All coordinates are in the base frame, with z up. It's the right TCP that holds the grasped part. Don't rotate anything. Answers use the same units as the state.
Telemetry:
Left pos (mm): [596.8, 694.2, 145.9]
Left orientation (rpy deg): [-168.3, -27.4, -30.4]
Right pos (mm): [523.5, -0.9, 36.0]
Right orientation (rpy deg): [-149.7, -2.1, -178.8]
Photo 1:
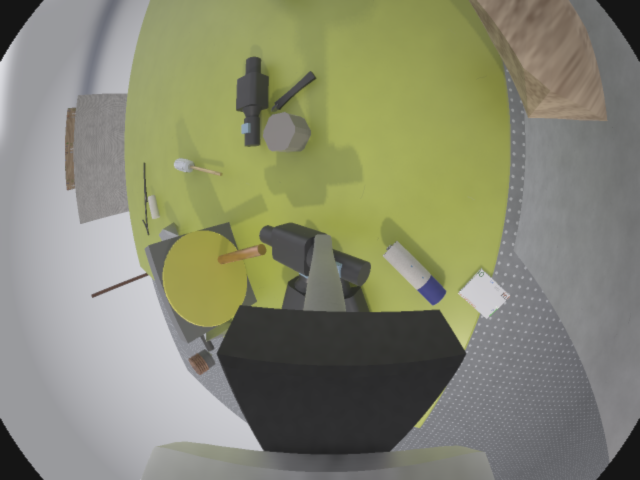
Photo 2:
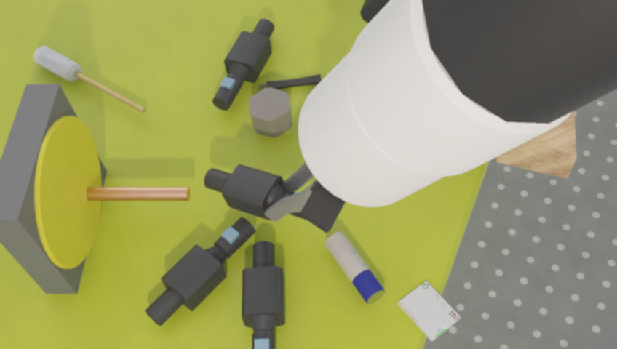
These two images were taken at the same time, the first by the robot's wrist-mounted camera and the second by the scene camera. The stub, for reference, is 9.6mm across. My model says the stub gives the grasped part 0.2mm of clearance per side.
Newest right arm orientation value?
[-149.7, -2.1, -178.8]

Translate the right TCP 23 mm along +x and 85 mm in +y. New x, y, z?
[546.5, 84.1, 36.0]
